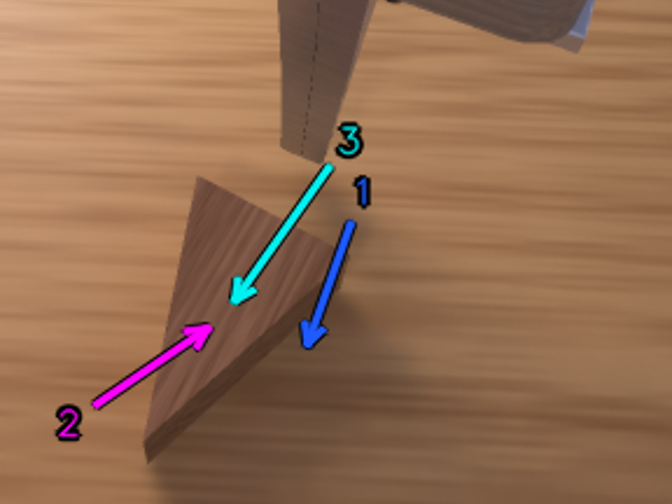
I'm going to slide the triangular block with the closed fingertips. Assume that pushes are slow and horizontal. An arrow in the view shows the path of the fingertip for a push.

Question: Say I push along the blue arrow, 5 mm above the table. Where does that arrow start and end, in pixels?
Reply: From [350, 223] to [307, 344]

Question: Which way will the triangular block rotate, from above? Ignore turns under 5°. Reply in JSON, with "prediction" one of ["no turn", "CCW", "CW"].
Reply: {"prediction": "CW"}
